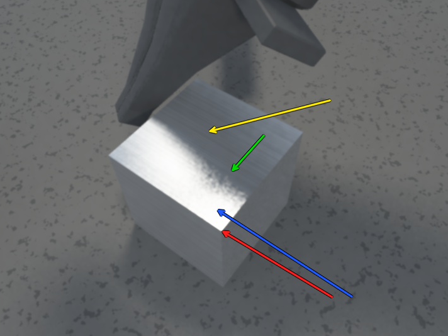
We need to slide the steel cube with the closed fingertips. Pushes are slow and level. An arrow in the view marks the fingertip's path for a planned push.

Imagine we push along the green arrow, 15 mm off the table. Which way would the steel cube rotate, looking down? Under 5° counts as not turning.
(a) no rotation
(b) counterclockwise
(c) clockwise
a
